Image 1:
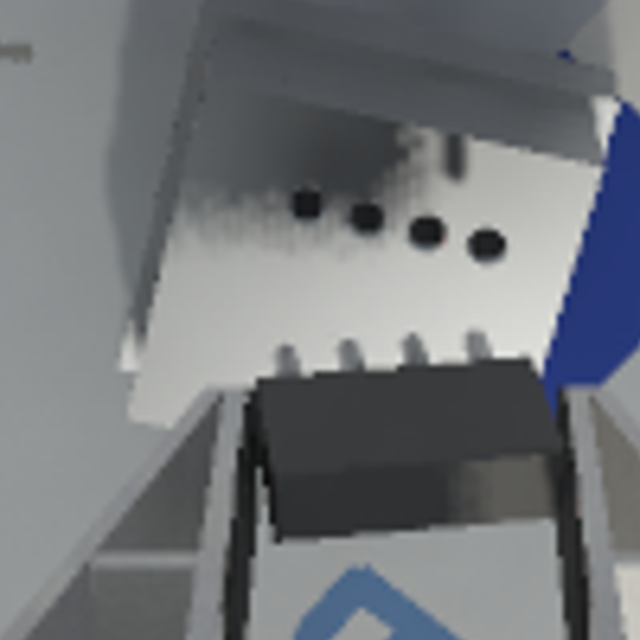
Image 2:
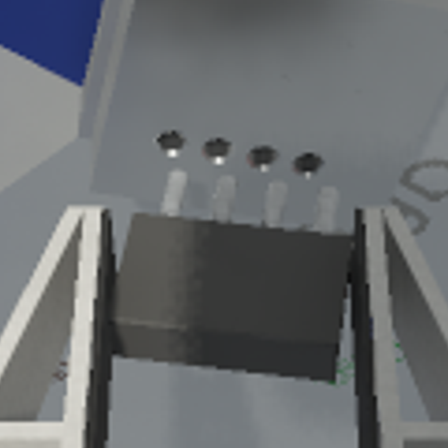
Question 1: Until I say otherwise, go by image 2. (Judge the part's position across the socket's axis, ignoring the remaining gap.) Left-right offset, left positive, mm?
-1.3 mm

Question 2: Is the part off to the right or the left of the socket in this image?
The right

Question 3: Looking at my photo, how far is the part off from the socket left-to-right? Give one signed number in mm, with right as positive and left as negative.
+1.3 mm

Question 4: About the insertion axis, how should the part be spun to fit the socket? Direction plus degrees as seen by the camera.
CW 14°

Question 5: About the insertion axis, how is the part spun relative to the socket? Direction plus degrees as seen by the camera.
CCW 14°

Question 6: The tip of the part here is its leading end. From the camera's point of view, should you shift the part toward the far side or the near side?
The far side

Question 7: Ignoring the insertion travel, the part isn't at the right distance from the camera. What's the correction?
Move it farther from the camera.

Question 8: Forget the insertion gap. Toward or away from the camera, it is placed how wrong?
Too much toward the camera

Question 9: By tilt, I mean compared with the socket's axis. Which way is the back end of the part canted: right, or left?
It's canted left.
